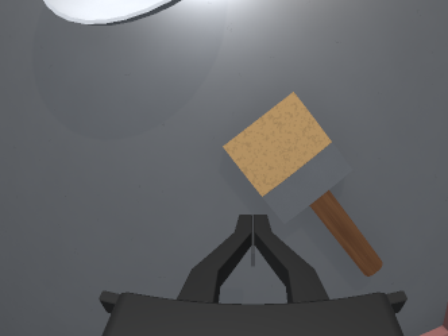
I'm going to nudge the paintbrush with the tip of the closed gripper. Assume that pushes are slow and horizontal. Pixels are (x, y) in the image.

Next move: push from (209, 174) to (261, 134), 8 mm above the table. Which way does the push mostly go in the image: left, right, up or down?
right

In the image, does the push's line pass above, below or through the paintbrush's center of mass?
Above it

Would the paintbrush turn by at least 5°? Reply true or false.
true
